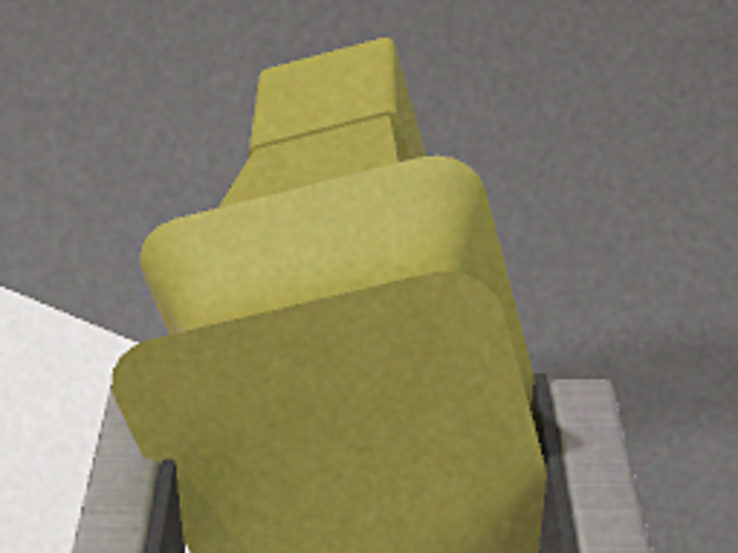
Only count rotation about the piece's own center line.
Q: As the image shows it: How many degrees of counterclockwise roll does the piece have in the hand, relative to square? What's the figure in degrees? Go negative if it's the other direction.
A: 16
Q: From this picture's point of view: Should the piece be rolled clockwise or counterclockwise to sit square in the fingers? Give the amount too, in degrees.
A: Clockwise, 16°
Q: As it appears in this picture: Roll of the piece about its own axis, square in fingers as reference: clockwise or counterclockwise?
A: Counterclockwise
